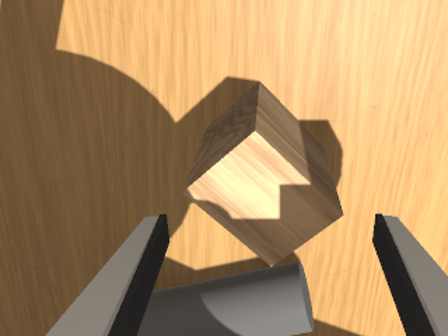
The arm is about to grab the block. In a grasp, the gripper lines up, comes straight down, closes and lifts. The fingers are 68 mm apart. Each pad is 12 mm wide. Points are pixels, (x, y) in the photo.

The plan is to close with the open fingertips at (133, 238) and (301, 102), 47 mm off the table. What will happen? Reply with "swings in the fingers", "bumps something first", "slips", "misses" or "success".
misses
